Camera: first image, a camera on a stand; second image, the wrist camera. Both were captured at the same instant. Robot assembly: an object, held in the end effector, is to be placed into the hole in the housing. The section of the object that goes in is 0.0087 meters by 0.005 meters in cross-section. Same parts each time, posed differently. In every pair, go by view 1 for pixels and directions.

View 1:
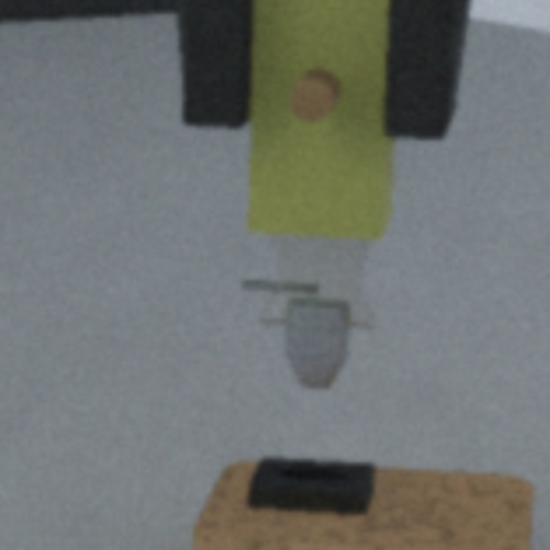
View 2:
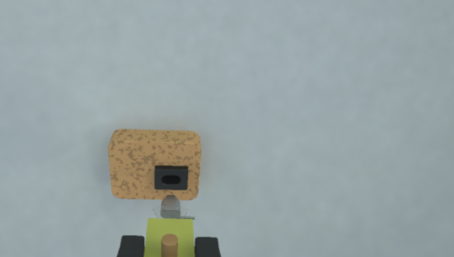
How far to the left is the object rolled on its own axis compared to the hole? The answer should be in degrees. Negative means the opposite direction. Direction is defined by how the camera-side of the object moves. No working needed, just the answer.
0
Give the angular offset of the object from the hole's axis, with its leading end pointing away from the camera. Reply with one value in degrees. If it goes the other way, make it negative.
0
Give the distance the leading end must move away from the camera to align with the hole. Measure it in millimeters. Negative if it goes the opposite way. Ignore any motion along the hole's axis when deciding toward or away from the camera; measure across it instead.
-0.1
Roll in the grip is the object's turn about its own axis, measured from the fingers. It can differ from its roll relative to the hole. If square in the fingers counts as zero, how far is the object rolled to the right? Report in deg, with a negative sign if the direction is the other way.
0
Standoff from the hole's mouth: 12.4 mm

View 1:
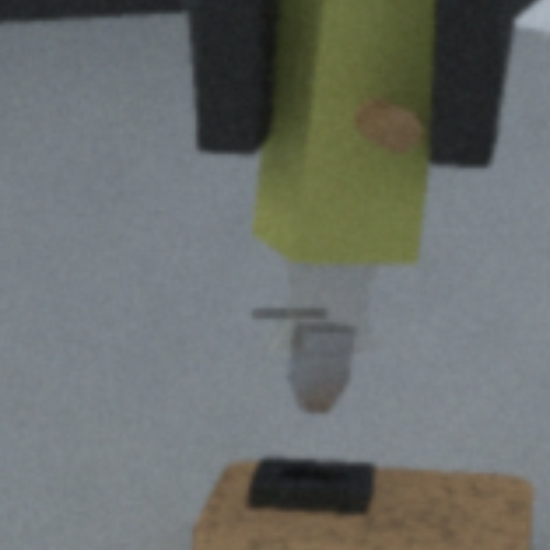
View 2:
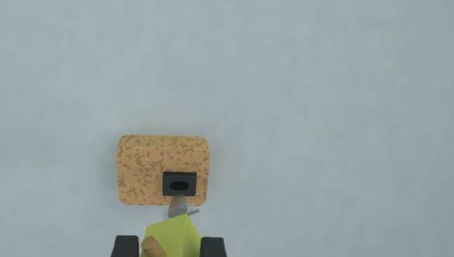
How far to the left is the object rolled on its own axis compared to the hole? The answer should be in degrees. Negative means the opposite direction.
-29
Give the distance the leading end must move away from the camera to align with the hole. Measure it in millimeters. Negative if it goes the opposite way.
1.5
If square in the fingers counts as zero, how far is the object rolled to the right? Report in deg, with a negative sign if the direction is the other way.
29
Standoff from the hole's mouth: 9.4 mm

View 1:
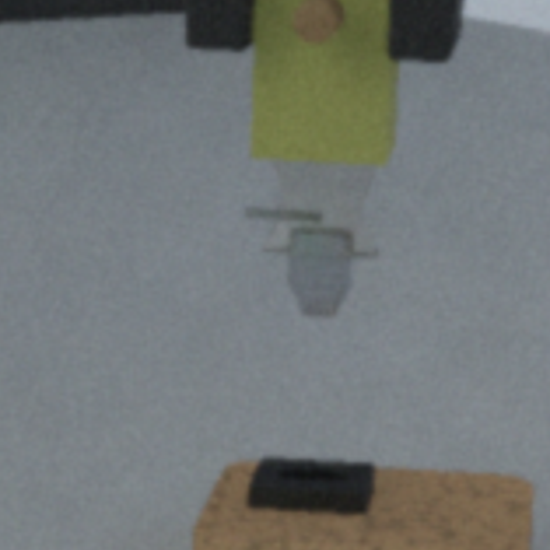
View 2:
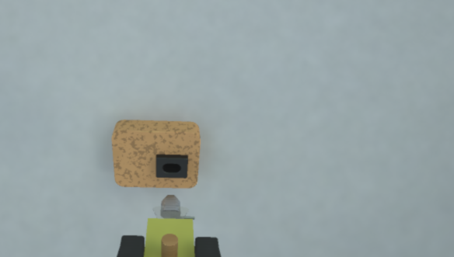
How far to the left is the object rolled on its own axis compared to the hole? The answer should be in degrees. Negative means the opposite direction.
0
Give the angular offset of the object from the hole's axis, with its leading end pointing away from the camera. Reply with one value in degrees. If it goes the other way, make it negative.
0
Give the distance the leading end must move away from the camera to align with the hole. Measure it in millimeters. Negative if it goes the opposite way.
0.0
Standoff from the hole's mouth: 22.4 mm

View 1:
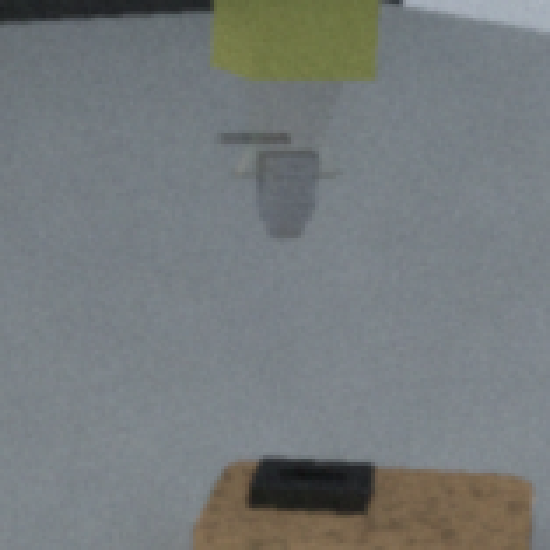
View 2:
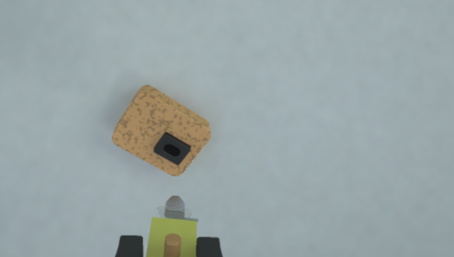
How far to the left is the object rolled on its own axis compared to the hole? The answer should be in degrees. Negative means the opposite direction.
-29
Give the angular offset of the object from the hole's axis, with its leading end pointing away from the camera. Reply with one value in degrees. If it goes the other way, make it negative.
-2
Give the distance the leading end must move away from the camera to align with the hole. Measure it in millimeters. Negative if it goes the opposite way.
-4.6
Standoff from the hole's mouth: 32.0 mm
